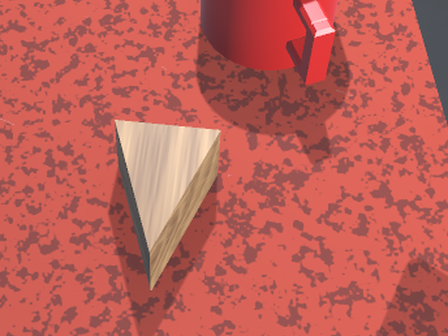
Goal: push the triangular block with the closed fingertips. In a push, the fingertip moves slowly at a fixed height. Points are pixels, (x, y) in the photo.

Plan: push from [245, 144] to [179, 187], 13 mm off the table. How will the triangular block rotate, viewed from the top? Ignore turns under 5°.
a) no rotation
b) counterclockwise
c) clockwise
a
